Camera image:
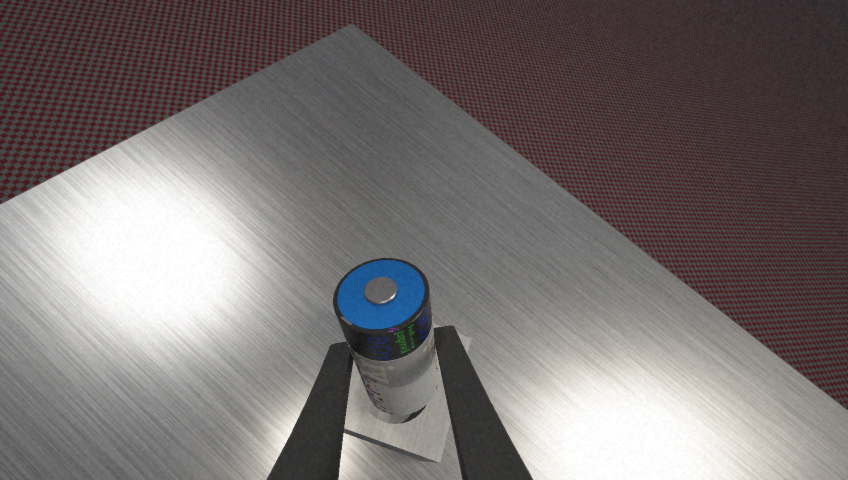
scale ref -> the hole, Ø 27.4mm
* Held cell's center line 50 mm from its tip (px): (381, 292)
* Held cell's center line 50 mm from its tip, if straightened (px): (441, 347)
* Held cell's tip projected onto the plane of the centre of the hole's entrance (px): (397, 383)
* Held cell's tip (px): (402, 379)
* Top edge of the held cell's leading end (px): (404, 347)
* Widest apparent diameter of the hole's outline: 76 px
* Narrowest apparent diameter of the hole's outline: 72 px

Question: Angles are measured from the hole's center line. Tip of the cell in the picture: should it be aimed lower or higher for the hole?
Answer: higher
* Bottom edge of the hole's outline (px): (394, 423)
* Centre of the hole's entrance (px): (396, 384)

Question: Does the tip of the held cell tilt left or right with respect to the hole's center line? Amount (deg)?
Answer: Right, 17.7°
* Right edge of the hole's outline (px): (431, 385)
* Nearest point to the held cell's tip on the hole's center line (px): (400, 380)
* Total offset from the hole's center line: 0.0007 m
